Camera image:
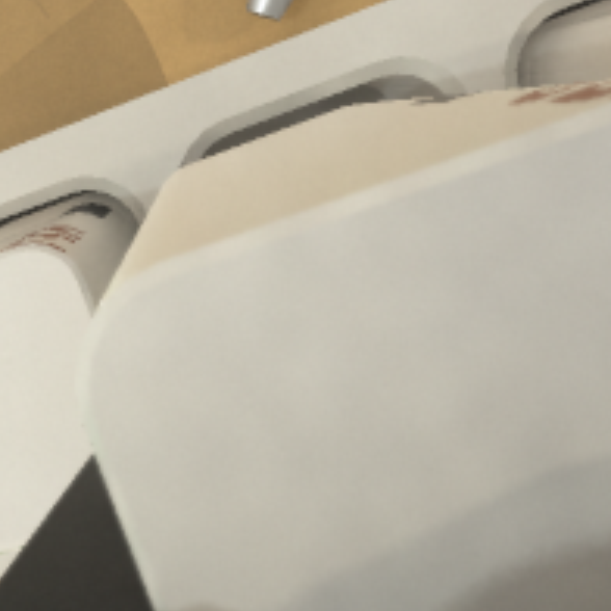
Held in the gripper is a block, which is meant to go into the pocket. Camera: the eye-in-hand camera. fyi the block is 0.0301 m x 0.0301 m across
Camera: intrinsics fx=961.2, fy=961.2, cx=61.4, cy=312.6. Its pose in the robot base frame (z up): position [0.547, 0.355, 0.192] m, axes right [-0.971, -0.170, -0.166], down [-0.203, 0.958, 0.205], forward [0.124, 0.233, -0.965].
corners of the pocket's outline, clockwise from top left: (176,153), (439,55), (519,312), (261,392)
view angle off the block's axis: 10 deg
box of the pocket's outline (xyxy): [176, 55, 519, 392]

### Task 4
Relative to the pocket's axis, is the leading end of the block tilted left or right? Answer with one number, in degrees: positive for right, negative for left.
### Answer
-2

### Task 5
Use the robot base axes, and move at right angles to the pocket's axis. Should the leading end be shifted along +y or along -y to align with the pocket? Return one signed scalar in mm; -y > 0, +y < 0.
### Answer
2.7

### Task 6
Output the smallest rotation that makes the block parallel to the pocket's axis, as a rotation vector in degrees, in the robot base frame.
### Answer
[-1, 1, 0]
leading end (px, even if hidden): (302,252)

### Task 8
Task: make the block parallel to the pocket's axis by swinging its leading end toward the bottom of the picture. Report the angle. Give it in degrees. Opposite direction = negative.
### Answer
-1
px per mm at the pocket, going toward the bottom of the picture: 7.7

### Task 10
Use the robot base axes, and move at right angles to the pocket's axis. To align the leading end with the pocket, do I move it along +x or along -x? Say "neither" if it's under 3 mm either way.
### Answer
-x

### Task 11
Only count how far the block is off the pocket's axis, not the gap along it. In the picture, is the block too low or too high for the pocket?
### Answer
It's too low in the picture.

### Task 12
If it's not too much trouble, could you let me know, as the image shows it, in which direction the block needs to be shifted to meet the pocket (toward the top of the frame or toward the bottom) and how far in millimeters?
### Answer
Toward the top of the frame, 1.7 mm
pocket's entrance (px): (345,232)

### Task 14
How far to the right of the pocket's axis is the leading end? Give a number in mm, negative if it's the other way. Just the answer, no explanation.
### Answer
-6.0

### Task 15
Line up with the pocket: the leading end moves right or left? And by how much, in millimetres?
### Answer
right, 6.0 mm
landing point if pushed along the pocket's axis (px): (297,244)
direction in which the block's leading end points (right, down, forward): [0.14, -0.20, 0.97]
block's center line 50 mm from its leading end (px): (374,345)

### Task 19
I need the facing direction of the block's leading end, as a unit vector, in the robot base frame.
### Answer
[0.03, 0.02, -1.00]
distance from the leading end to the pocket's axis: 6.2 mm
